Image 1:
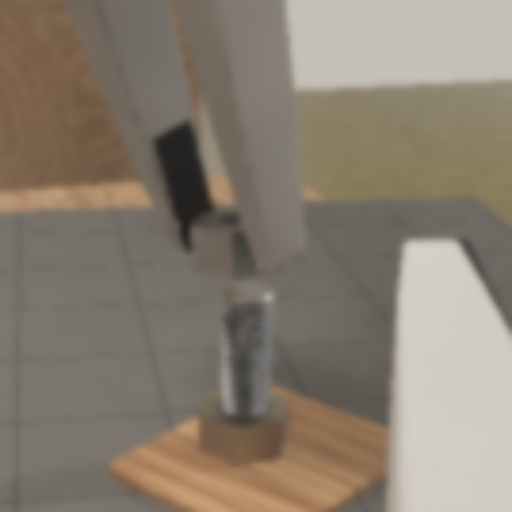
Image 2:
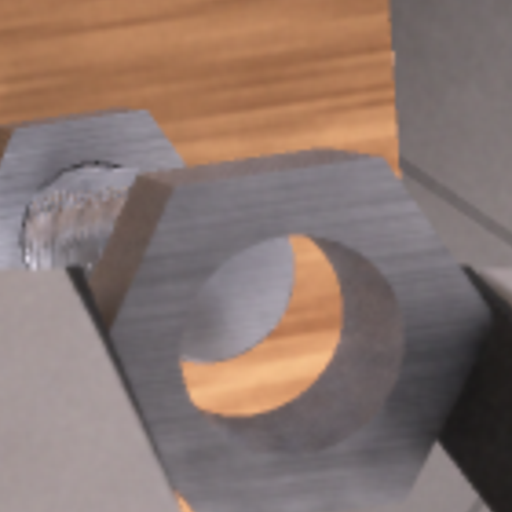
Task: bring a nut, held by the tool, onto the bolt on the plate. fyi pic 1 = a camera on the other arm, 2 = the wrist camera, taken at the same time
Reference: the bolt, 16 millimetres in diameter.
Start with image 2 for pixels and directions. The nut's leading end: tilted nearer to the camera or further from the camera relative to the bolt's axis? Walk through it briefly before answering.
Leading end at (242, 317)
10 mm back along its center line: (278, 338)
If it were straight, that would be at (291, 337)
The difference has a component of 10.8 px nearer to the camera
At about 12.6 px/mm, that's 10.8 / 12.6 = 0.9 mm
Its rear end leans asin(0.9 / 10) = 5° that way, so its leading end points further from the camera
Final answer: Further
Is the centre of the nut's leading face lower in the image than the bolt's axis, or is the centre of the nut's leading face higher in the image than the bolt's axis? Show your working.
Leading end at (242, 317), bolt at (211, 277)
Gap along the axis ≈ 8.7 mm
Pushed straight on, it lands at (206, 303)
Its miss has a component of 26.4 px toward the bottom of the picture
Scale that way ≈ 11.68 px/mm
Offset = 26.4 / 11.68 = 2.3 mm
Final answer: Lower
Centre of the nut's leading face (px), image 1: (242, 264)
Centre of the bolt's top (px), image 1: (247, 291)
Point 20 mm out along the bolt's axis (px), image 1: (249, 226)
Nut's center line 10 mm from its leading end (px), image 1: (240, 231)
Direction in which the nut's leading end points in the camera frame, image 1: [0.05, 0.94, 0.34]
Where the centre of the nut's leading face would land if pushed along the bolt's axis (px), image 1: (241, 292)
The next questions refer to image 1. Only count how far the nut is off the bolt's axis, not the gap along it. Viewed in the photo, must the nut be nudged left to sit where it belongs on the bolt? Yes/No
No
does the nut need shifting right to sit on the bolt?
yes
